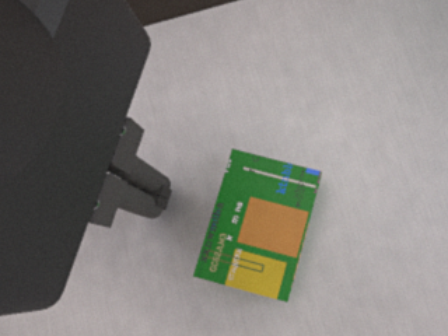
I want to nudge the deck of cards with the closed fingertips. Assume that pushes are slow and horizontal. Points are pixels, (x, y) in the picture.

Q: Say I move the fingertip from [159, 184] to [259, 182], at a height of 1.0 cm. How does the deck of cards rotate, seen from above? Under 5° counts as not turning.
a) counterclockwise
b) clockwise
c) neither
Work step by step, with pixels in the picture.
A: In the picture, it goes mostly right.
The center of mass is at [260, 224].
The push's line passes above the center of mass.
Pushing right, above the center of mass, turns it clockwise.
Answer: b
